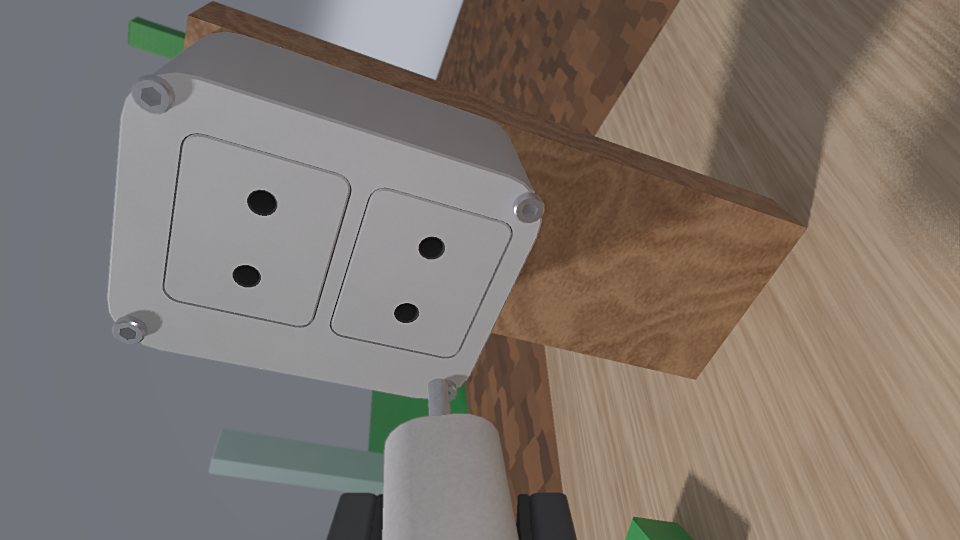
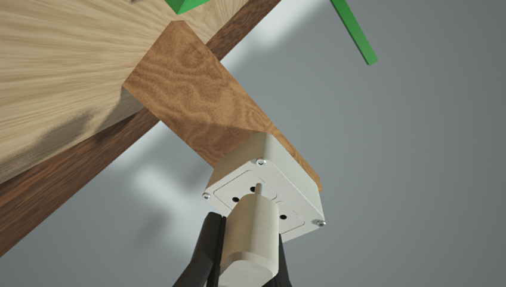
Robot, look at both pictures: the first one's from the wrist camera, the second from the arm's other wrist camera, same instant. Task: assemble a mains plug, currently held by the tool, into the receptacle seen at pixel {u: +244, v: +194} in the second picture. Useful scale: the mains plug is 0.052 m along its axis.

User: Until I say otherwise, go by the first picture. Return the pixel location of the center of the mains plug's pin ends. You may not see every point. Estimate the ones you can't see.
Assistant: [439, 415]
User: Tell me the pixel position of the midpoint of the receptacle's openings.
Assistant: [418, 281]
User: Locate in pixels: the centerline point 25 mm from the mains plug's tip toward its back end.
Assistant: [447, 513]
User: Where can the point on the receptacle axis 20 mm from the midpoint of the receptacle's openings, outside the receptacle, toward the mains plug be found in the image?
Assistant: [421, 335]
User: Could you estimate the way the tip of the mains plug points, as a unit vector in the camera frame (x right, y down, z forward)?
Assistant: [-0.12, -0.54, 0.83]
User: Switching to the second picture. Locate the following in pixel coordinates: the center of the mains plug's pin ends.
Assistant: [252, 194]
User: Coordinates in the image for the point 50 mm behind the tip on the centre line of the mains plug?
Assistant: [238, 278]
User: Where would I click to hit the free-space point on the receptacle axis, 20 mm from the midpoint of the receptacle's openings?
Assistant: [240, 215]
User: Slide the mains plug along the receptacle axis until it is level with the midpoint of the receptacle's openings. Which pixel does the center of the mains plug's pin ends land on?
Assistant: [255, 173]
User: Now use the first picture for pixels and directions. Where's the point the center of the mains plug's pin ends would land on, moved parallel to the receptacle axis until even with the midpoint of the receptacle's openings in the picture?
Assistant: [434, 355]
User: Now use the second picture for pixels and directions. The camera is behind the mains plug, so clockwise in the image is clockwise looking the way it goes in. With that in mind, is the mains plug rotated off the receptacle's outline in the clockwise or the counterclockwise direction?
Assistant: It's rotated off in the counterclockwise direction.
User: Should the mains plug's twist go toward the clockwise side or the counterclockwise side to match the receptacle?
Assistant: clockwise
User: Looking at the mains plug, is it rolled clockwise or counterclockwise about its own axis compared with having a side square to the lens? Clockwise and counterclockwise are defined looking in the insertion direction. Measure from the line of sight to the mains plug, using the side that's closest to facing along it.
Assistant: Clockwise
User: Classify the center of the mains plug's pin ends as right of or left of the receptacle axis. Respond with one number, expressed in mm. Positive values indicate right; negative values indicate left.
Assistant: 5.2
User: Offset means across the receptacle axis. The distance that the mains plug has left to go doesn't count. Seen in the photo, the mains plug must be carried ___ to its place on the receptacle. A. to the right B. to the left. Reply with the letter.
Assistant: B
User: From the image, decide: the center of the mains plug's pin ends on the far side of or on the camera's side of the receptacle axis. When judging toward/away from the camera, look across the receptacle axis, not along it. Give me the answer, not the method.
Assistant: Camera's side
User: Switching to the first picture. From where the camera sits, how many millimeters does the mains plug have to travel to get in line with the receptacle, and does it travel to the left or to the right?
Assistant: 2.6 mm, to the left
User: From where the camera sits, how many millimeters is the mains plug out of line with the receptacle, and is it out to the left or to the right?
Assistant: 2.6 mm, to the right
